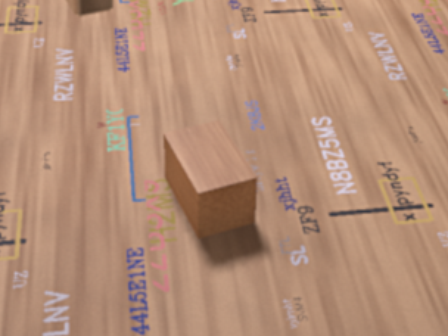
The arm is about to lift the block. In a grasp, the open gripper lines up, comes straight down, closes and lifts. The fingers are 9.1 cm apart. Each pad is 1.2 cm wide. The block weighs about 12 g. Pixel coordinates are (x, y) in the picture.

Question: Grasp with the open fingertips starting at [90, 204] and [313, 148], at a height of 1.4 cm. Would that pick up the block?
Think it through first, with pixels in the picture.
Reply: Way in: clear.
The fingers overlap it by 0.9 cm from their tips.
Width at the pads: 2.3 cm
Once gripped, the pads press on it head-on.
Weight: about 12 g
Center of mass: [209, 177], 0.1 cm horizontally from the middle of where it's gripped
The pads can hold that.
Answer: Yes.
